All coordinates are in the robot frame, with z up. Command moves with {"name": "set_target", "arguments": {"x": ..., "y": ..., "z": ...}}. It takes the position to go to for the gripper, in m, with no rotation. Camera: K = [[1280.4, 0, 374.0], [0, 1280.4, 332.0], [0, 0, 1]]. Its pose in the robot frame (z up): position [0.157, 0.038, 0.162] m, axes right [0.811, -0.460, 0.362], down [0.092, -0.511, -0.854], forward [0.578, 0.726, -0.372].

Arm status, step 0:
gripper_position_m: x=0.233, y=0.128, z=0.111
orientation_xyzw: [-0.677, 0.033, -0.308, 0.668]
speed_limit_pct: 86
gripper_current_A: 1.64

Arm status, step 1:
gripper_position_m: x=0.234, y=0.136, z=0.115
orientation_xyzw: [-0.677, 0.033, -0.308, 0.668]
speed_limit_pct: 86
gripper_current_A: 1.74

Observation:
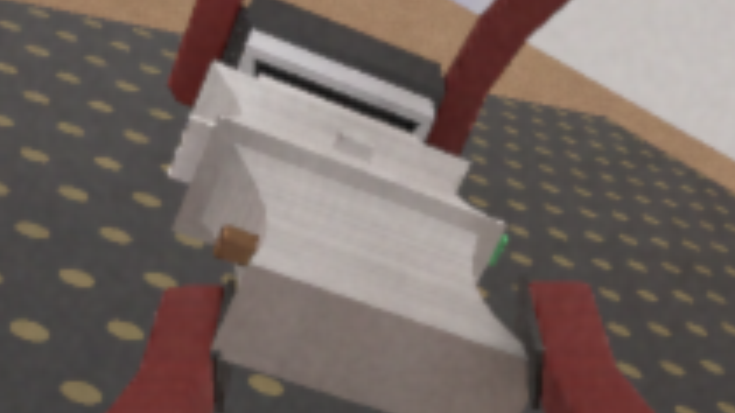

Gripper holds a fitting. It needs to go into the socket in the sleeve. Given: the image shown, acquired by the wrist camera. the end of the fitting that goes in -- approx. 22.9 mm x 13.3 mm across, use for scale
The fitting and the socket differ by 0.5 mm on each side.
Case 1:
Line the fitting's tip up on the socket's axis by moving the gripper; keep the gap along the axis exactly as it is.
{"name": "set_target", "arguments": {"x": 0.234, "y": 0.136, "z": 0.115}}
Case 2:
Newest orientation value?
[-0.677, 0.033, -0.308, 0.668]
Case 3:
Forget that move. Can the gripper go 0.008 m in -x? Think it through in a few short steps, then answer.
Now at x=0.234, y=0.136, z=0.115
Move by x=-0.008, y=0.000, z=0.000
x: 0.234 - 0.008 = 0.226
y: 0.136 + 0.000 = 0.136
z: 0.115 + 0.000 = 0.115
Final answer: {"name": "set_target", "arguments": {"x": 0.226, "y": 0.136, "z": 0.115}}
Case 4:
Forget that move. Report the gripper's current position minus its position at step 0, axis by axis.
x=0.001, y=0.008, z=0.004
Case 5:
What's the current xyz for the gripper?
x=0.234, y=0.136, z=0.115
